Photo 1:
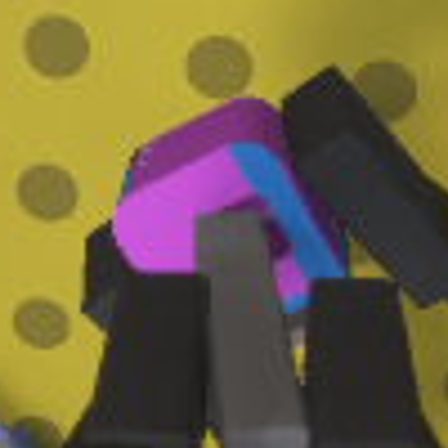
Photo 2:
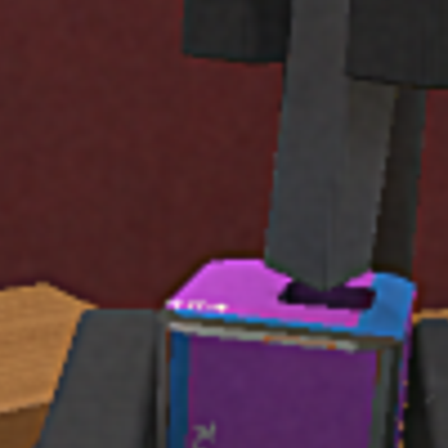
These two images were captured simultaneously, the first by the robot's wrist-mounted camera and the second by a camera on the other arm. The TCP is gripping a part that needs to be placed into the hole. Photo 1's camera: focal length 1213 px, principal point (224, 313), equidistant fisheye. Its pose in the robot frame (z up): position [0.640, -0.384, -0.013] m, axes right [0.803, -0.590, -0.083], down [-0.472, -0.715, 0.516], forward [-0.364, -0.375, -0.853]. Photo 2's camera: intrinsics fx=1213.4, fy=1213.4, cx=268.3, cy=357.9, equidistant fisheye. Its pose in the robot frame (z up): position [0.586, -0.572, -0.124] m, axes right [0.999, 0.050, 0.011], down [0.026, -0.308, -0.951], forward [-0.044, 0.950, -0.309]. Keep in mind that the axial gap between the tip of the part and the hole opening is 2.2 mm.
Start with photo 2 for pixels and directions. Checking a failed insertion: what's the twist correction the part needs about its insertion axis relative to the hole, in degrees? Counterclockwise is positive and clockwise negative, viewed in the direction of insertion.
29°
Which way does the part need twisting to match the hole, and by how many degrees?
Counterclockwise, 29°
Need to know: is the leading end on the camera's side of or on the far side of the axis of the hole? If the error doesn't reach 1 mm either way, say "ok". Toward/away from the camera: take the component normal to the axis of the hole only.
far side
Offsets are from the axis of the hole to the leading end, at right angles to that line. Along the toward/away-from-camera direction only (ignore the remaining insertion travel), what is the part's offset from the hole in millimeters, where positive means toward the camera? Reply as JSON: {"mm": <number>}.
{"mm": -1.9}
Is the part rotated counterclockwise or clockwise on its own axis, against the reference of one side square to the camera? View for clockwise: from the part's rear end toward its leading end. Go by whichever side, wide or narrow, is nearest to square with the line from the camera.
clockwise
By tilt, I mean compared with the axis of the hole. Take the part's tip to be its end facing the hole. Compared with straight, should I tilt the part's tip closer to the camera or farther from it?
Closer to the camera.
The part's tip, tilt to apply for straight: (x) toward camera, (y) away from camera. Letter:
x
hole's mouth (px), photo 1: (244, 237)
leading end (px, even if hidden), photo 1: (227, 239)
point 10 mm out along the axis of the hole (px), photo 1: (242, 271)
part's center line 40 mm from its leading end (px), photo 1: (262, 431)
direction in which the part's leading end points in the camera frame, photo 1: [-0.09, -0.57, 0.82]
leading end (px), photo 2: (316, 271)
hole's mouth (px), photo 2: (327, 295)
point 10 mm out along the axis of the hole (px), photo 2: (334, 207)
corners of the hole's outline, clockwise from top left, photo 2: (289, 279), (378, 288), (370, 312), (274, 302)
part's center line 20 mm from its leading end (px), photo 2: (338, 100)
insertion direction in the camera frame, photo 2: [-0.06, 0.95, 0.31]
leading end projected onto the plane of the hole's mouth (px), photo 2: (314, 289)
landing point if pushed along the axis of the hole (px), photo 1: (227, 232)
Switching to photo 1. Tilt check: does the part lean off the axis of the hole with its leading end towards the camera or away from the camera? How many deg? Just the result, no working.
towards, 5 degrees
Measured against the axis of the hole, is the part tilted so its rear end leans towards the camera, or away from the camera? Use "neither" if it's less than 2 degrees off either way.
away
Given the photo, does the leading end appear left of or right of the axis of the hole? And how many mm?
left, 2.4 mm
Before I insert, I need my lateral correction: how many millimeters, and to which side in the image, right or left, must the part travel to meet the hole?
2.4 mm, right
